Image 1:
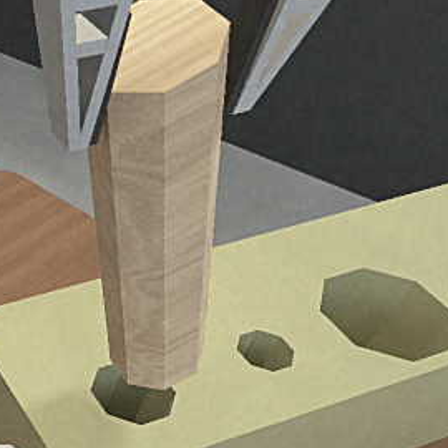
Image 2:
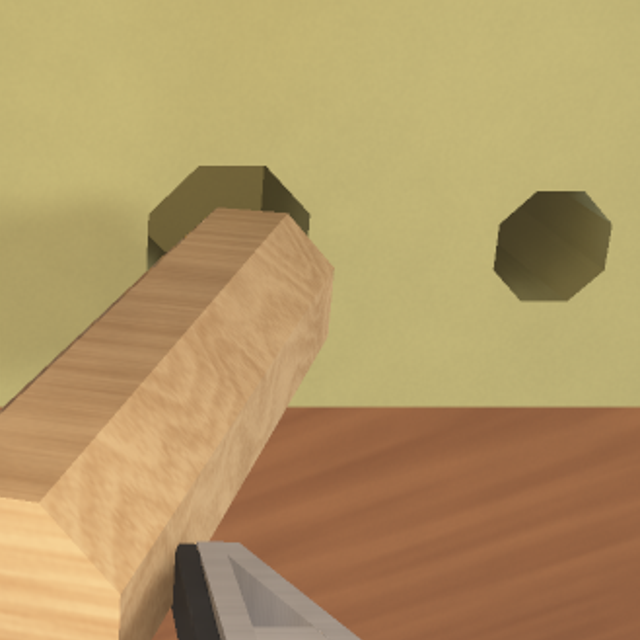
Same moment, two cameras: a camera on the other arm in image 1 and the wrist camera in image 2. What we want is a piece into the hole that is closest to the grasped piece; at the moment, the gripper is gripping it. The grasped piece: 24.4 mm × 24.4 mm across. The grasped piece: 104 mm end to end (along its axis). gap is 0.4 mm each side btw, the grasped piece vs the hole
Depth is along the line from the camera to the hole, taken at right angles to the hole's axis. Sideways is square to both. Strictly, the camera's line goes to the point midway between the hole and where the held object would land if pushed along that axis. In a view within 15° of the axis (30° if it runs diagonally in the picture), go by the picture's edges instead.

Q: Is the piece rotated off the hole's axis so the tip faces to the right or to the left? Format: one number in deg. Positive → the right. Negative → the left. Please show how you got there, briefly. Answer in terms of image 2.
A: Tip at [246, 294]
50 mm back along its center line: [153, 411]
If it were straight, that would be at [307, 415]
The difference has a component of 135.9 px to the left
At about 8.72 px/mm, that's 135.9 / 8.72 = 15.6 mm
Its tail end leans asin(15.6 / 50) = 18° that way, so its tip points to the right
Answer: +18
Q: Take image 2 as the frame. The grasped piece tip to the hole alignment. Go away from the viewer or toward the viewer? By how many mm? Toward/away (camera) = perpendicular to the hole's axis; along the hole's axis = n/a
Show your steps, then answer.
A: Image 2: tip at [246, 294], hole at [227, 247]
Image 1: tip at [156, 352], hole at [133, 391]
Let g be the gap along the axis, d the offset away from image 2's camera, and s the offset to the right in image 2
s ≈ -0.6 mm
In image 2 it looks 7.3 mm out along the axis: 0.28 g + 0.96 d = 7.3
In image 1 it looks 13.2 mm out along the axis: 0.69 g - 0.15 d + 0.71 s = 13.2
Solving: g = 20.1 mm, d = 1.7 mm
Answer: 1.7 mm toward
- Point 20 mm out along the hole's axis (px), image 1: [151, 348]
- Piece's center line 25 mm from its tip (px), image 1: [155, 301]
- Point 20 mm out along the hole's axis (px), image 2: [245, 281]
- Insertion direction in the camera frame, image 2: [0.00, -0.42, 0.91]
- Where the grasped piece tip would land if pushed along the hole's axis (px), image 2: [229, 258]
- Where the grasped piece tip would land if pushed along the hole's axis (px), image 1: [137, 395]
